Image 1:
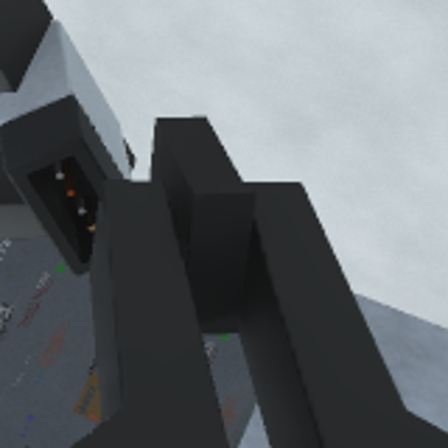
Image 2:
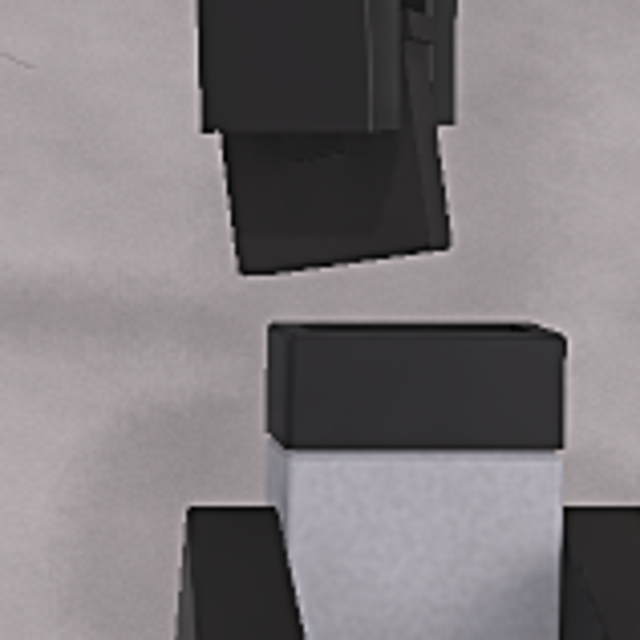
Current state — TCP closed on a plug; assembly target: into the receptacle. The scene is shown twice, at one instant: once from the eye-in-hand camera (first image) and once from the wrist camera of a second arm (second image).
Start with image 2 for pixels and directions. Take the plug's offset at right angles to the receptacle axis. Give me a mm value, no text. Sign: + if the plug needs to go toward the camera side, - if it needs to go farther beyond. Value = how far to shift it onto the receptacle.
11

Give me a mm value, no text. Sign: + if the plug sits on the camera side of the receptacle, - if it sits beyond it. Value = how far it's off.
-11

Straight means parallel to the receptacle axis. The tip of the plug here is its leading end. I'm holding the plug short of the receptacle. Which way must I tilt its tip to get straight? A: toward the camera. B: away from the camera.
B

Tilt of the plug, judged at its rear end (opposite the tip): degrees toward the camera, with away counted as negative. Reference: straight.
-6°

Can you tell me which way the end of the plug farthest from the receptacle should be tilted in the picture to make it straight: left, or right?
Right

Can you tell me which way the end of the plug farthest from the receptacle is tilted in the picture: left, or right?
Left

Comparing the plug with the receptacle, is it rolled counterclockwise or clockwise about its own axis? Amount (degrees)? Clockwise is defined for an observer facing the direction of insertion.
clockwise, 30°

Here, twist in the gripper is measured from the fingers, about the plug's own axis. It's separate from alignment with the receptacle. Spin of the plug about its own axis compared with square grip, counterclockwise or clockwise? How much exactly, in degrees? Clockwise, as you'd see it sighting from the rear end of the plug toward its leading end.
0°

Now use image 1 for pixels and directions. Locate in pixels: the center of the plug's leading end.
(173, 177)

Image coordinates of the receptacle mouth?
(78, 211)

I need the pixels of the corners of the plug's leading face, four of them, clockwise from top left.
(154, 116), (205, 115), (191, 235), (142, 236)

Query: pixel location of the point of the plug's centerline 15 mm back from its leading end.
(210, 251)

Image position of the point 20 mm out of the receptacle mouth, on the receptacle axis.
(101, 338)

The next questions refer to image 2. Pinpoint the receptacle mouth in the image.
(412, 327)

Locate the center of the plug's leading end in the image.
(345, 263)

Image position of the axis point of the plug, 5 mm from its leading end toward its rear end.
(336, 197)

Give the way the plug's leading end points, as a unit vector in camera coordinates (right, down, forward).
[0.12, 0.99, -0.06]

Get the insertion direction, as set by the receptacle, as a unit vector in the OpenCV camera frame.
[0.00, 1.00, 0.07]

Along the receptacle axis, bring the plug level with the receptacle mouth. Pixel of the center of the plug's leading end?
(344, 311)

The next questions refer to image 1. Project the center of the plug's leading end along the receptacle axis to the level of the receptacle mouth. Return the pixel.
(168, 156)
